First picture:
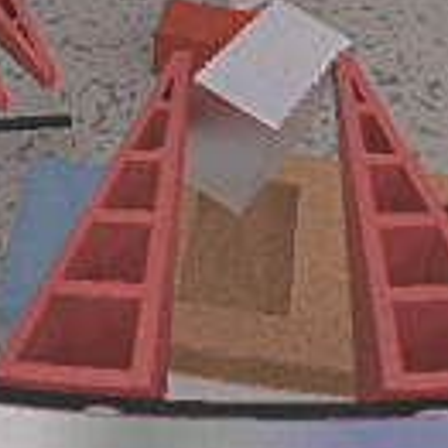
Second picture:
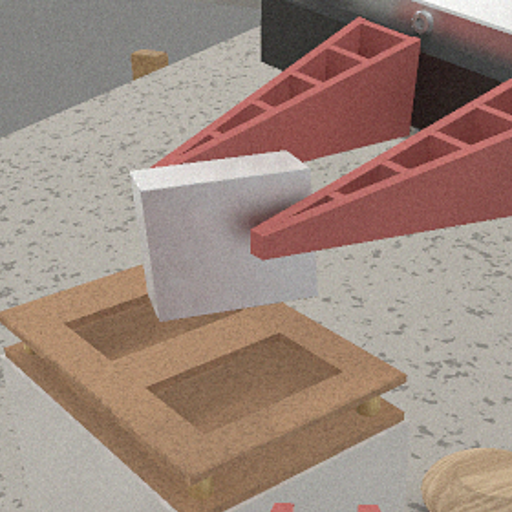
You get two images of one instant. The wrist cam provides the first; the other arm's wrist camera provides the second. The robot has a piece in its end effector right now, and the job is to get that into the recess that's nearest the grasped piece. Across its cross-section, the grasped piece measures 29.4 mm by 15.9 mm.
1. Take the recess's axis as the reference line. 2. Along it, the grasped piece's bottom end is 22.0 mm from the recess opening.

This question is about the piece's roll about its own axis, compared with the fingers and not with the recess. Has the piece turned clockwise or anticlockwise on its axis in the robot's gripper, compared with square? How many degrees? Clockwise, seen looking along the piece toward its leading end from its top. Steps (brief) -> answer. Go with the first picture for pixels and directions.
Across its leading end, its midline runs from (207, 124) to (278, 167)
Square in the fingers, that would run from (201, 138) to (283, 153)
So it's rolled about 29° clockwise
Answer: 29° clockwise
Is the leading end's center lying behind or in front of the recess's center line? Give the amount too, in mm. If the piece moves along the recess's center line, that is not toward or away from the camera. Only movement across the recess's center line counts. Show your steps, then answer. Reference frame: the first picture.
The first picture: leading end at (242, 146), recess at (242, 238)
The second picture: leading end at (231, 295), recess at (245, 379)
Let g be the gap along the axis, d the offset away from the first picture's camera, and s the offset to the right in the first picture
s ≈ -3.3 mm
In the first picture it looks 17.2 mm out along the axis: 0.62 g + 0.78 d + 0.01 s = 17.2
In the second picture it looks 15.8 mm out along the axis: 0.84 g - 0.3 d + 0.45 s = 15.8
Solving: g = 22.2 mm, d = 4.5 mm
Answer: 4.5 mm behind
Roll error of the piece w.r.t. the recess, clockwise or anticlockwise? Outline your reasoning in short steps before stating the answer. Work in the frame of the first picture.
Across its leading end, its midline runs from (207, 124) to (278, 167)
Matched to the recess, that would run from (201, 135) to (283, 156)
So it's rolled about 24° clockwise
Answer: clockwise
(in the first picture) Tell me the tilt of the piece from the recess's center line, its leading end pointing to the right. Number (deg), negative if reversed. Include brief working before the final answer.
Leading end at (242, 146)
20 mm back along its center line: (271, 71)
If it were straight, that would be at (256, 65)
The difference has a component of 16.0 px to the right
At about 5.79 px/mm, that's 16.0 / 5.79 = 2.8 mm
Its top leans asin(2.8 / 20) = 8° that way, so its leading end points to the left
Answer: -8
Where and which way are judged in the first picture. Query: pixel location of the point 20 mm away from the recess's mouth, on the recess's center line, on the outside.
(255, 173)
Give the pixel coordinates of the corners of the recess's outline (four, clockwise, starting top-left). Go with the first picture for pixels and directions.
(202, 169), (299, 184), (288, 317), (176, 300)
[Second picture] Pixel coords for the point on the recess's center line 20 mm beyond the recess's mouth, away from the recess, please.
(241, 292)
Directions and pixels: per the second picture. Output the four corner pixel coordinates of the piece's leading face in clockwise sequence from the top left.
(147, 294), (295, 271), (318, 297), (159, 322)
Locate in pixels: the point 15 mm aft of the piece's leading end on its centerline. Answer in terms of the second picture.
(222, 216)
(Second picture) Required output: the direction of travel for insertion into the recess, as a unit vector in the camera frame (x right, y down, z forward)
[0.02, 0.81, 0.59]
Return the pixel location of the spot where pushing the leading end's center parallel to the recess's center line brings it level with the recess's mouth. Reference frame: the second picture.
(236, 393)
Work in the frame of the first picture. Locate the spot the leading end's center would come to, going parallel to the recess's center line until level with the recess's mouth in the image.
(229, 219)
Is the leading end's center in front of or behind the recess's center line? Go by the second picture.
in front
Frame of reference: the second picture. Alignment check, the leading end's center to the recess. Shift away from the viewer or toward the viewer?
away
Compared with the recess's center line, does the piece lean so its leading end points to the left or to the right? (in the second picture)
right
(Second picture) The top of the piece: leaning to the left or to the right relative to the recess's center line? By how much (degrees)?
3° left
